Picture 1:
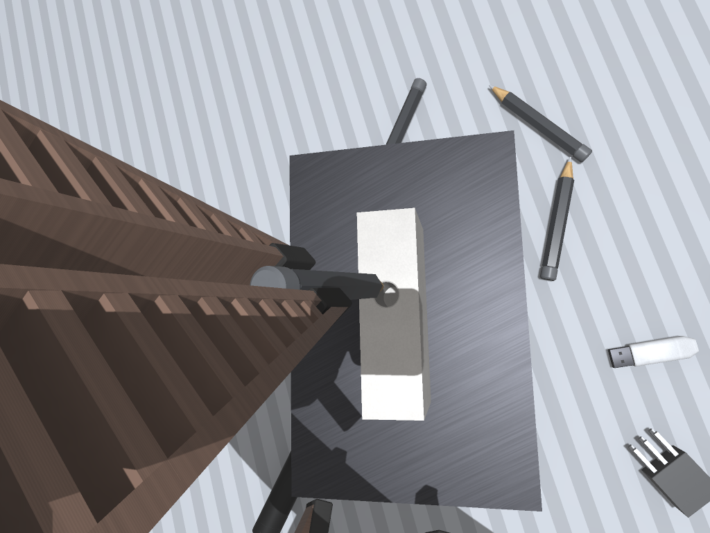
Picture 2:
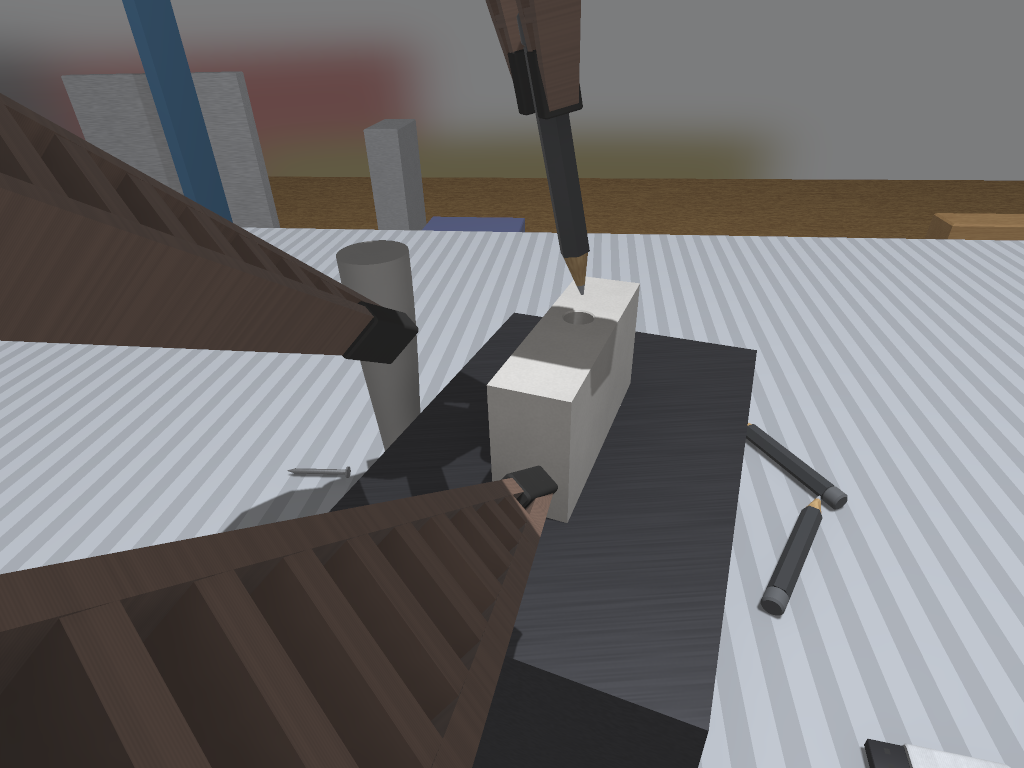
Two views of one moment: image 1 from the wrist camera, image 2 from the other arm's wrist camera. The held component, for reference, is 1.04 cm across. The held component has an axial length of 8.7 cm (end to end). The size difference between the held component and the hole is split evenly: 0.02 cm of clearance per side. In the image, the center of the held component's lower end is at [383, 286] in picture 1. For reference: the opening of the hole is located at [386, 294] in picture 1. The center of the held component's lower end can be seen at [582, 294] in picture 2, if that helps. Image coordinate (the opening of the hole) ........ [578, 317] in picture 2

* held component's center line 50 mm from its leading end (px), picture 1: [331, 286]
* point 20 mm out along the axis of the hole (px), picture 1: [378, 291]
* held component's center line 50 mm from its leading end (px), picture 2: [557, 147]
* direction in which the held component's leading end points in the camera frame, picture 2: [0.21, 0.82, 0.53]
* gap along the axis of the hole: 7 mm
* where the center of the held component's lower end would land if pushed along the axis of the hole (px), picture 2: [581, 313]
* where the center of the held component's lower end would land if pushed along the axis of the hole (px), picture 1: [386, 287]
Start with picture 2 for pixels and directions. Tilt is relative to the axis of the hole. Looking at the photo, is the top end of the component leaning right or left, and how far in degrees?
Left, 11°
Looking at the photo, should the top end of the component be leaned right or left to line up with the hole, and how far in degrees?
Right, 11°
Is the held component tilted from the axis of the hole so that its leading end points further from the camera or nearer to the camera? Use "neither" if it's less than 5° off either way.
neither
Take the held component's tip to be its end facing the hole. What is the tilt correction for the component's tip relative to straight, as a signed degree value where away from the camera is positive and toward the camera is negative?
-2°
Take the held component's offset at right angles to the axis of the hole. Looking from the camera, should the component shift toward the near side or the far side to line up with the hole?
Near side
